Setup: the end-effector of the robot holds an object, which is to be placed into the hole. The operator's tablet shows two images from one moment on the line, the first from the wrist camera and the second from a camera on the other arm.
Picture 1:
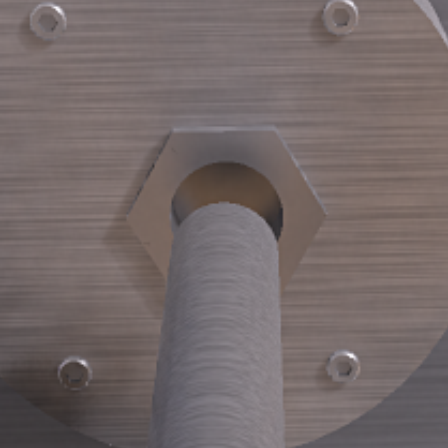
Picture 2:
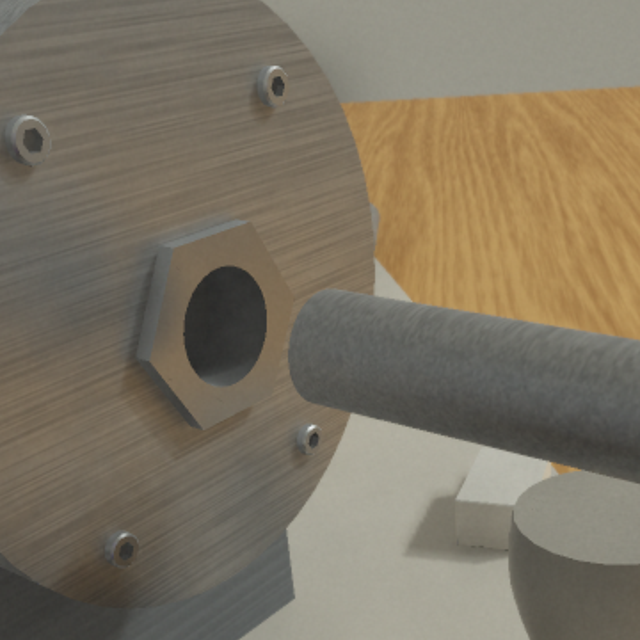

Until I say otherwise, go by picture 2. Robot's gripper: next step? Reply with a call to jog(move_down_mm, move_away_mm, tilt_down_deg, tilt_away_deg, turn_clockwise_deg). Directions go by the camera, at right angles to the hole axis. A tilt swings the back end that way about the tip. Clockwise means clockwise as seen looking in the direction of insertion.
jog(0.1, 0.1, 0, 0, 0)
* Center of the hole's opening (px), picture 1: [226, 217]
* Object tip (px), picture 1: [224, 255]
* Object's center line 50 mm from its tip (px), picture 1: [217, 409]
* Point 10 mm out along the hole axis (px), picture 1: [225, 240]
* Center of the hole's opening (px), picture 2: [227, 327]
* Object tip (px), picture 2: [325, 347]
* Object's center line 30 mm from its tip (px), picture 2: [552, 394]
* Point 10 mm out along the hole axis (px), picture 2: [286, 340]
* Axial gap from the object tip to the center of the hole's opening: 16 mm
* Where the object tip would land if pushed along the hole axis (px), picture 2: [226, 326]
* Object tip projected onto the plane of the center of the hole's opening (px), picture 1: [226, 216]
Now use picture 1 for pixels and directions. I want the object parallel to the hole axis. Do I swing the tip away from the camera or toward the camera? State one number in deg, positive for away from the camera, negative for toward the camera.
0
